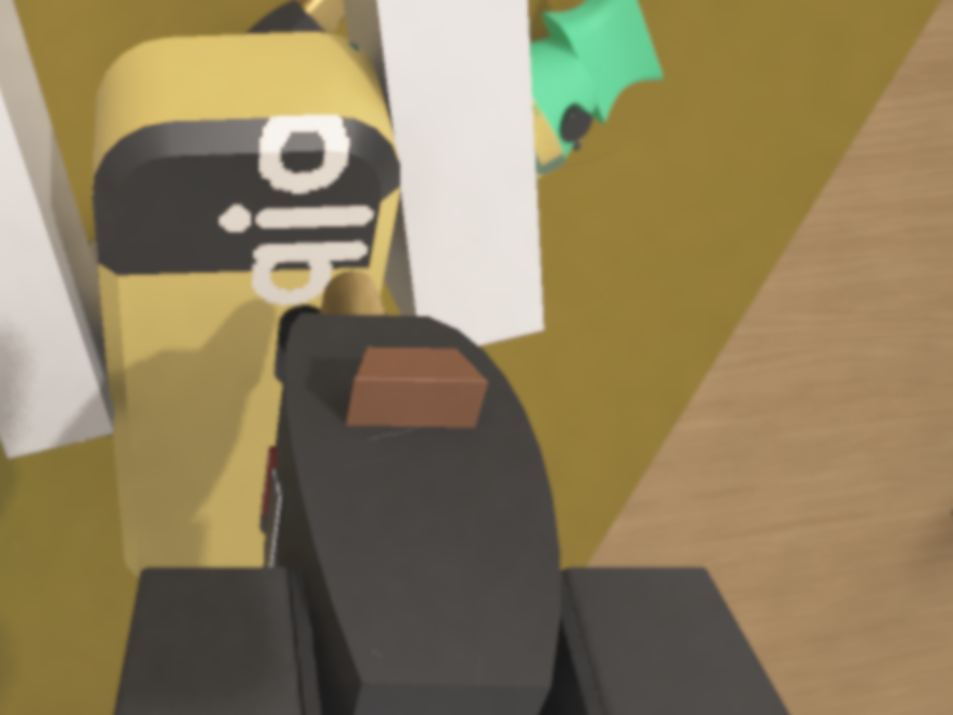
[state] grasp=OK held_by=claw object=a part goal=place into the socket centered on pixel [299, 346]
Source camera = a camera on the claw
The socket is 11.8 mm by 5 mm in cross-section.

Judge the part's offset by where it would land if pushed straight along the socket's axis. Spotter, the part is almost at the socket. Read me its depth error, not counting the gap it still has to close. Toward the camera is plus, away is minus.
+13 mm
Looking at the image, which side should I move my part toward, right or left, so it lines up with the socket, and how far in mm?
Left, 4 mm
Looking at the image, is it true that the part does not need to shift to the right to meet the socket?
Yes
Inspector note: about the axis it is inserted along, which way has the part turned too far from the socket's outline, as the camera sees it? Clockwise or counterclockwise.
clockwise
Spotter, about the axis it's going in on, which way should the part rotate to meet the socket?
Counterclockwise
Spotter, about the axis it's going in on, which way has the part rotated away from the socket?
Clockwise
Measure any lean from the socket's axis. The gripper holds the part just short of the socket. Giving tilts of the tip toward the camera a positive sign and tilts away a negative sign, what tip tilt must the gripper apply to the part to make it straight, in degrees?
+10°
